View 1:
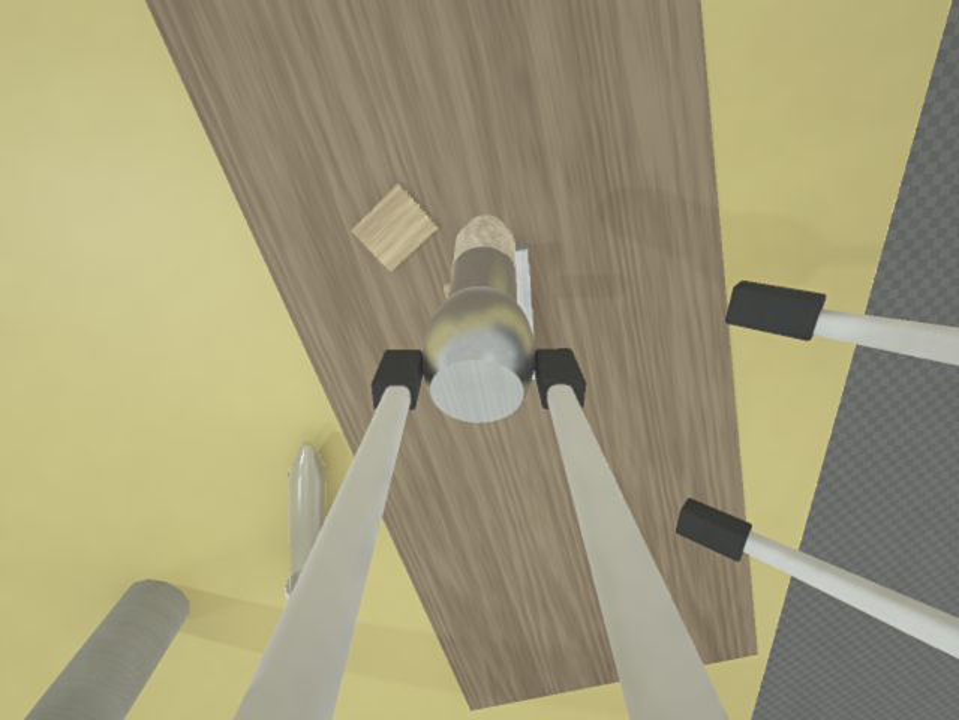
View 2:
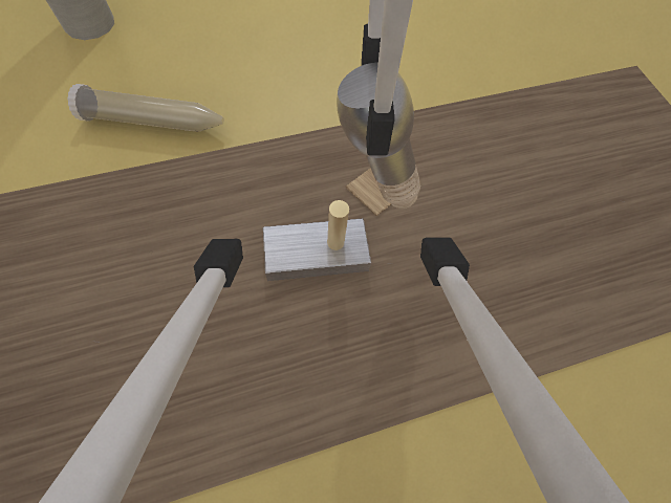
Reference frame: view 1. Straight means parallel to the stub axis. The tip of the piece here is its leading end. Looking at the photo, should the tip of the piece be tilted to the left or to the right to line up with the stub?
To the left.
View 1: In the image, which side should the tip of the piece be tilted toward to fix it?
Left
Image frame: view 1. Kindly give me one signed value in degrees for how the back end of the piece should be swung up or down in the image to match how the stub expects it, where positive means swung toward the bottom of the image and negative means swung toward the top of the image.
-22°
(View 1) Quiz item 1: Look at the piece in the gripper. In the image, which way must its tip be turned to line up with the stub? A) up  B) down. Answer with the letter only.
B
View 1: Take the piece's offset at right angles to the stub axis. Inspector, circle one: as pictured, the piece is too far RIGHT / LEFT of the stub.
Left
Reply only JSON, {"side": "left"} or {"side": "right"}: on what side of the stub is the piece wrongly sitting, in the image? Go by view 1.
{"side": "left"}
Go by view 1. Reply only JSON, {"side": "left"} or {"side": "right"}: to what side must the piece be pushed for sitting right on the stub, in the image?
{"side": "right"}
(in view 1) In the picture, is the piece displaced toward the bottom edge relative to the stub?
No
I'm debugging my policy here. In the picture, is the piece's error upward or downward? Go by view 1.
Upward
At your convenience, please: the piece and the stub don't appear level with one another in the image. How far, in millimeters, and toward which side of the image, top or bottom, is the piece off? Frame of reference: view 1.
Toward the top, 34.9 mm
